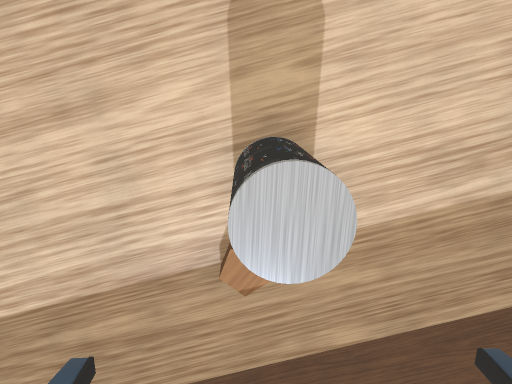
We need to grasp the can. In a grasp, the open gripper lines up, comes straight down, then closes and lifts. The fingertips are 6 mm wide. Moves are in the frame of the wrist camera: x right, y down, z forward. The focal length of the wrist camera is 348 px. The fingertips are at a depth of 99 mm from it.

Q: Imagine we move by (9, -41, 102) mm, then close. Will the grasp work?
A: Yes

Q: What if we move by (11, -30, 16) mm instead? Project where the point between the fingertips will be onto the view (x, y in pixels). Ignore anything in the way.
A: (318, 244)

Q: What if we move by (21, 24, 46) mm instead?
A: (328, 364)

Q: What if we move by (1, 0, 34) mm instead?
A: (282, 317)

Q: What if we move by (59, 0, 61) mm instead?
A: (403, 296)

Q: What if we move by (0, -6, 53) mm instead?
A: (277, 287)

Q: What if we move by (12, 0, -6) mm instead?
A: (334, 370)
